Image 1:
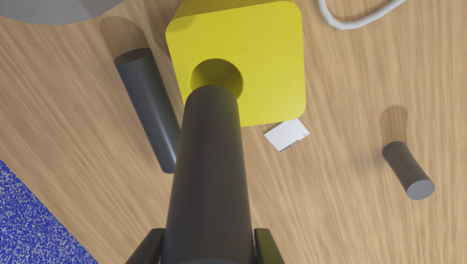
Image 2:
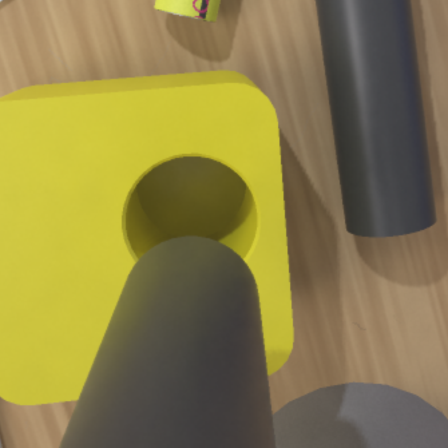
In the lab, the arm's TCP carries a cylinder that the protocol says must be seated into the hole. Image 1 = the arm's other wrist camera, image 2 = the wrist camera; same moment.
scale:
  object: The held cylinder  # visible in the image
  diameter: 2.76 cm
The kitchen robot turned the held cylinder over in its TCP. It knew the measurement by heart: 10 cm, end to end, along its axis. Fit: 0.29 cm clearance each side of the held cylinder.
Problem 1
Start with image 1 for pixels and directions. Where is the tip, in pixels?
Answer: [211, 108]
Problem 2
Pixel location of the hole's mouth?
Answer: [216, 84]
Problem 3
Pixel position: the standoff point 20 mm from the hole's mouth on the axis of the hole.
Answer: [214, 98]
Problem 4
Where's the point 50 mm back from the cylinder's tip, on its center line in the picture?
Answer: [210, 171]
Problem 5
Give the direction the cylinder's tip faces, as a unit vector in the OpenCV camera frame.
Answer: [-0.05, -0.55, 0.84]
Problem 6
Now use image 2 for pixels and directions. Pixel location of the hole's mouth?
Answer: [192, 221]
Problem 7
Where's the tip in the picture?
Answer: [191, 302]
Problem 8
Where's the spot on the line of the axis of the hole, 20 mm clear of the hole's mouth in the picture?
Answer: [192, 243]
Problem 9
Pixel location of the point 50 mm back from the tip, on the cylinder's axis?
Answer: [174, 421]
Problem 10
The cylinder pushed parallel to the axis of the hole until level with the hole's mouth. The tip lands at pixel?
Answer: [190, 244]
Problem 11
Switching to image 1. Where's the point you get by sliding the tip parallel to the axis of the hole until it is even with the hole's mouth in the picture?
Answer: [215, 75]
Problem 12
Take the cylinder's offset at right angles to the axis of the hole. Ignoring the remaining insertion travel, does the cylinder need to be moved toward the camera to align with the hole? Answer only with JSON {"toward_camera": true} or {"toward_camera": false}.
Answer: {"toward_camera": false}
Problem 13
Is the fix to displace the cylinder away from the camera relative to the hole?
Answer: Yes
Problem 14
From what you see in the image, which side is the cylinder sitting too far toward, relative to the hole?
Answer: The left
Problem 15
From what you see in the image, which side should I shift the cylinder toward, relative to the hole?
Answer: The right
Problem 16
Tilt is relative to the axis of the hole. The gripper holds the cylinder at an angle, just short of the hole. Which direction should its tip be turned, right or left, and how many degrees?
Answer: Right, 2.7 degrees
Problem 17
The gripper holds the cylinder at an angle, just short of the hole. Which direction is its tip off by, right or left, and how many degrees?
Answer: Left, 2.7 degrees
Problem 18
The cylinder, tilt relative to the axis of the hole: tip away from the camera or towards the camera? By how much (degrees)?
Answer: 0.0°
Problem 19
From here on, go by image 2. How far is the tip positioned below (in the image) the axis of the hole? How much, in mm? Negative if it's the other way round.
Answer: 5.9
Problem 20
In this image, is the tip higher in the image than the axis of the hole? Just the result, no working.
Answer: no
